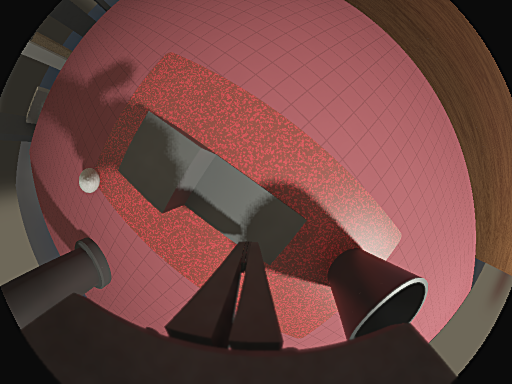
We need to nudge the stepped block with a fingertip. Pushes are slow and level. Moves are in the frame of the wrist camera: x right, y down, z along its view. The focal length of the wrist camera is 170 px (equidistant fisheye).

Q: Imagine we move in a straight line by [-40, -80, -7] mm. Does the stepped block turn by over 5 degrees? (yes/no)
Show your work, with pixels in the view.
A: The push goes from [248, 245] to [199, 149].
In the view, it goes mostly up.
The center of mass is at [190, 176].
The push's line passes right of the center of mass.
Pushing up, right of the center of mass, turns it counterclockwise.
Answer: yes
